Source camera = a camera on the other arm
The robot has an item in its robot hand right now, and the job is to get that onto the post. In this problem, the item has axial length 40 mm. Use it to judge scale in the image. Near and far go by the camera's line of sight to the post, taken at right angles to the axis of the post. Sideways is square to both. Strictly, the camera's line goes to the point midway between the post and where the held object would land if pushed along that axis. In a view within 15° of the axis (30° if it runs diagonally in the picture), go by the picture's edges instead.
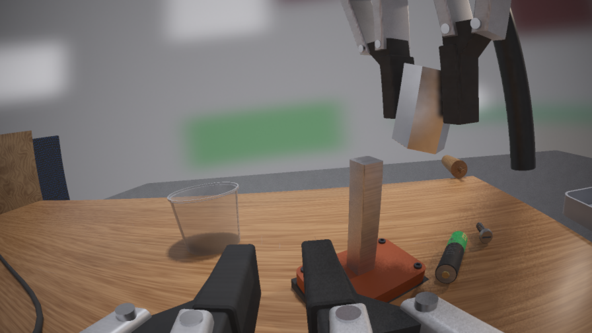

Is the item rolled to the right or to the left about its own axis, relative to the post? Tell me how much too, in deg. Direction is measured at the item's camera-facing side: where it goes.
right, 18°
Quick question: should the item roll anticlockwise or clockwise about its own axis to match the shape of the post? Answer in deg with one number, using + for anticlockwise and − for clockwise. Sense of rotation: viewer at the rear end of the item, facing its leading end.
-18
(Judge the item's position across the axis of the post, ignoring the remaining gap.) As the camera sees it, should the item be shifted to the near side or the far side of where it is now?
the near side
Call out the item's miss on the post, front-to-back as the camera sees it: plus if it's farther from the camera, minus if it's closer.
+12.4 mm
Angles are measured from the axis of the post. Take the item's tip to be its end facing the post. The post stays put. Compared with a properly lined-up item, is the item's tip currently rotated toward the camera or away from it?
The tip is rotated 5° away from the camera.
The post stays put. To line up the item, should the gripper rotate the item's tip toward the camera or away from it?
Rotate the tip 5° toward the camera.
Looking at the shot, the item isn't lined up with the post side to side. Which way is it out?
Right
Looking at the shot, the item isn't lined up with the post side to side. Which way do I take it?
Left
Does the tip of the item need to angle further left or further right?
Further right
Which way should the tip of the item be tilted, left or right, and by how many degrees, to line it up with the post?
Right, 9 degrees
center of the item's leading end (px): (418, 143)
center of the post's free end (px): (366, 160)
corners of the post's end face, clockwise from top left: (348, 159), (368, 155), (384, 161), (364, 165)
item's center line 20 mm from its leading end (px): (426, 107)
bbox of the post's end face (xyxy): [348, 155, 384, 165]
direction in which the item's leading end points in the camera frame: [-0.08, 0.90, 0.42]
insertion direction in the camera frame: [0.05, 0.95, 0.30]
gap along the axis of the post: 7.0 mm
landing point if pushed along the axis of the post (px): (417, 156)
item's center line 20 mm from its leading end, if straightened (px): (419, 105)
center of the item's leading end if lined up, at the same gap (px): (366, 146)
